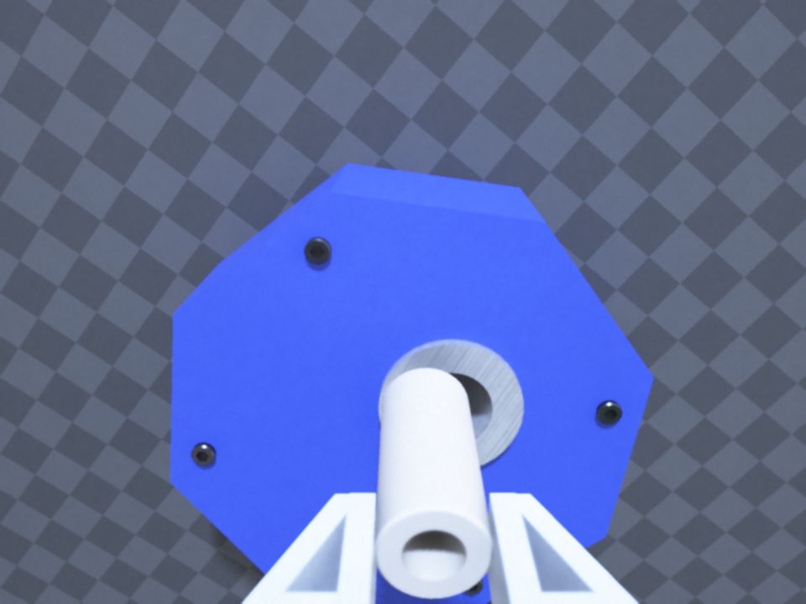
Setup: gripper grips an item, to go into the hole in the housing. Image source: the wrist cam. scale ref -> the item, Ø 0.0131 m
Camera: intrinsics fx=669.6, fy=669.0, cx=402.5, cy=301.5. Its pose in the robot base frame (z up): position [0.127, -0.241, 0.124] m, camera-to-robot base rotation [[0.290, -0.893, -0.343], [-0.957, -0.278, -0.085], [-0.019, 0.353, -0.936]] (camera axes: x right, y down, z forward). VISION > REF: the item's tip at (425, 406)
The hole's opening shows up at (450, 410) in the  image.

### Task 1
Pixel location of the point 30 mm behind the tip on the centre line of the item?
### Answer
(433, 550)
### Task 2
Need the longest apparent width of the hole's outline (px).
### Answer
83 px
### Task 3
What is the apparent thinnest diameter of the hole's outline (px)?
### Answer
73 px
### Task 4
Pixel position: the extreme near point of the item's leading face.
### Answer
(422, 368)
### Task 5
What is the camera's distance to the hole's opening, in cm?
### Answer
11.1 cm
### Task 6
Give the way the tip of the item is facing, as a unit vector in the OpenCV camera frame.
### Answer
[0.00, -0.38, 0.92]
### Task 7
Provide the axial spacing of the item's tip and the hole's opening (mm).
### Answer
6.4 mm
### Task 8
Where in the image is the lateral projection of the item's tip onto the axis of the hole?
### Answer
(452, 431)
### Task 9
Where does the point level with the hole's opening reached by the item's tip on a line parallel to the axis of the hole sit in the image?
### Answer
(424, 386)
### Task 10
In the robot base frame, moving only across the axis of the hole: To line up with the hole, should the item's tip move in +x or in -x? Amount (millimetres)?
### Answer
-x, 2.8 mm
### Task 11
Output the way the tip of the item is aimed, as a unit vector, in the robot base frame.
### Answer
[0.02, 0.03, -1.00]
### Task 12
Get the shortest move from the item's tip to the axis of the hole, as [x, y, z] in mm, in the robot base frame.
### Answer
[-2.8, -5.4, 0.0]
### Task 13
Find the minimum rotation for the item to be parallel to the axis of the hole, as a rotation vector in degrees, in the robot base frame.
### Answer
[-2, 1, 0]
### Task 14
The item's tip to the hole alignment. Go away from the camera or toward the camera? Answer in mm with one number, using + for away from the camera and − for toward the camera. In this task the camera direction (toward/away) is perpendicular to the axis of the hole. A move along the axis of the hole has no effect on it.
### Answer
+4.6
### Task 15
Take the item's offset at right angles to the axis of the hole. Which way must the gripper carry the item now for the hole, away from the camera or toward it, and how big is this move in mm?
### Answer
Away from the camera, 4.6 mm.
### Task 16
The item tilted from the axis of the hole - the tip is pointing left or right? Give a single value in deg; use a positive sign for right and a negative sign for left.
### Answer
-1
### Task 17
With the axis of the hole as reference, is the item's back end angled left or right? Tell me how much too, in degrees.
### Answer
Right, 1 degree
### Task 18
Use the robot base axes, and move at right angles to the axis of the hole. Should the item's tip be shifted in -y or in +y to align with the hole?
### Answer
-y
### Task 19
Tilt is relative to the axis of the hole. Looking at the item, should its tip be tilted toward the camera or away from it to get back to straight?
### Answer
away
